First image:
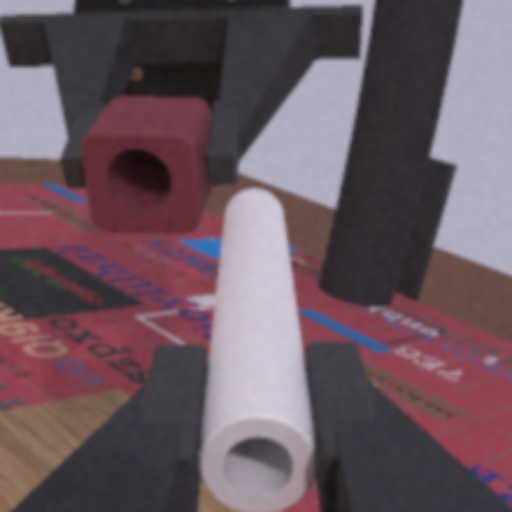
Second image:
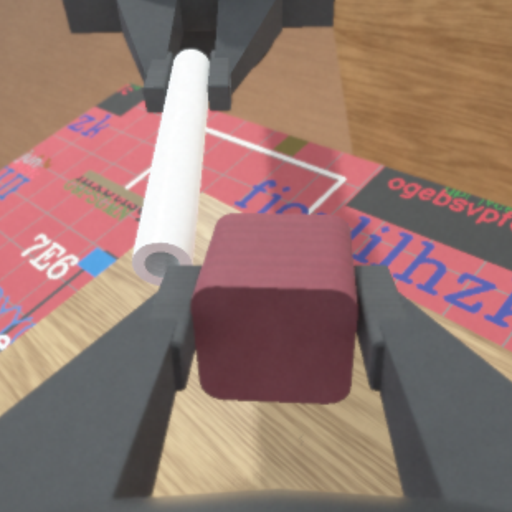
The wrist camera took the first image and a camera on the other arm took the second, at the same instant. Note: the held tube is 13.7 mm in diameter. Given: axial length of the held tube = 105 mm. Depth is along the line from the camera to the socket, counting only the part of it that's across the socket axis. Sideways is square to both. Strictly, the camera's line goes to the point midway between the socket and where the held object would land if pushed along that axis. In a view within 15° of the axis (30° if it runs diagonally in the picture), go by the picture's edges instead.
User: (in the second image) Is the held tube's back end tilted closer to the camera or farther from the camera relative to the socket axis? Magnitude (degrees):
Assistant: 8° closer
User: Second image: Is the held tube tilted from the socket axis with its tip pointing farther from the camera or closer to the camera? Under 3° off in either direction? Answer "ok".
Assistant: farther
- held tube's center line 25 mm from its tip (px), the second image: (172, 200)
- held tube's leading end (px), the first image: (254, 217)
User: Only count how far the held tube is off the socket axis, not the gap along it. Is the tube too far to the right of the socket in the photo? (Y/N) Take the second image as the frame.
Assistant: N
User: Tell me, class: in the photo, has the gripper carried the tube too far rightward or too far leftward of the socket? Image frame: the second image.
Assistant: It has carried it too far leftward.
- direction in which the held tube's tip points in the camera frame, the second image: [0.04, 0.70, -0.72]
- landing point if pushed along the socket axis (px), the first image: (256, 205)
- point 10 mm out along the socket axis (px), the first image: (129, 197)
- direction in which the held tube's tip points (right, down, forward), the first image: [0.00, -0.42, 0.91]
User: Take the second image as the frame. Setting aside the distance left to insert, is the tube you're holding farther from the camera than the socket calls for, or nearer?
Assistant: Farther
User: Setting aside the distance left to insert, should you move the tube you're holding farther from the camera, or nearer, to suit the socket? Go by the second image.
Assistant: Nearer
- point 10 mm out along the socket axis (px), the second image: (286, 237)
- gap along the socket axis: 6.7 mm
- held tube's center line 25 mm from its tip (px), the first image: (254, 250)
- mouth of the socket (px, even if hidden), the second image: (283, 261)
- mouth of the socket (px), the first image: (139, 179)
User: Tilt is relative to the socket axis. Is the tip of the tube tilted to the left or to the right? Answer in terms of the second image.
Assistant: The tip is tilted to the right.
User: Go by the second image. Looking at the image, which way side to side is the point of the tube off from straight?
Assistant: Right
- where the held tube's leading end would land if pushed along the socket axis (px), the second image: (155, 281)
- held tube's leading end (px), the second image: (162, 265)
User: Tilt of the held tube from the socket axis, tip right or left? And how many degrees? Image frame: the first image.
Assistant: 2° left
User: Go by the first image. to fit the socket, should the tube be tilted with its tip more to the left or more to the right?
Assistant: right
